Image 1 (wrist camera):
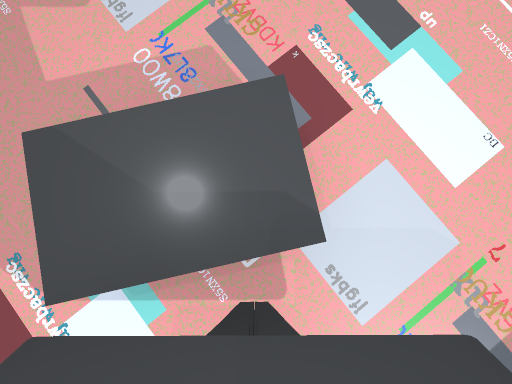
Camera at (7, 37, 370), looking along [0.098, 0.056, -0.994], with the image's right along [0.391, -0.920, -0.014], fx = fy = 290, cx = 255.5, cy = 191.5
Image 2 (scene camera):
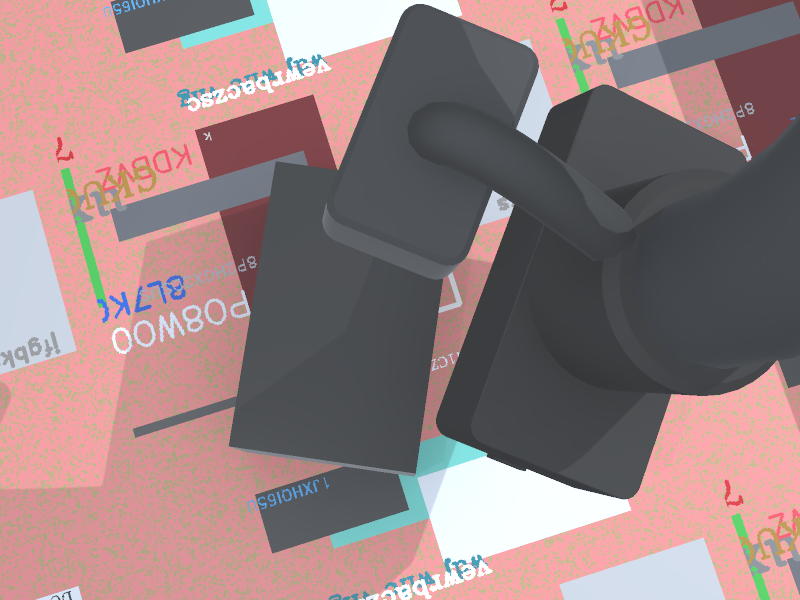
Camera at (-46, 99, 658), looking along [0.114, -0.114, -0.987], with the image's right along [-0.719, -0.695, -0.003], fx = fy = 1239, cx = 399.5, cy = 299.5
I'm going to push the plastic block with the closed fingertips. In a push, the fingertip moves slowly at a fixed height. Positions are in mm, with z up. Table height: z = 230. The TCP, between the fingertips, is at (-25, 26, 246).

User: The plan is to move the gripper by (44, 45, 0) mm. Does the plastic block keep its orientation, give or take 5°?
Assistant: No
